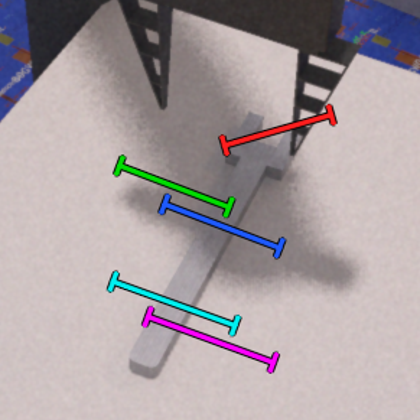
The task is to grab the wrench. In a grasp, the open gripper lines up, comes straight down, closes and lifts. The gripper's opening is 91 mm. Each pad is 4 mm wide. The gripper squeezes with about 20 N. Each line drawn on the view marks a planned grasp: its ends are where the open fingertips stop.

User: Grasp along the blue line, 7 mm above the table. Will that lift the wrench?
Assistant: Yes
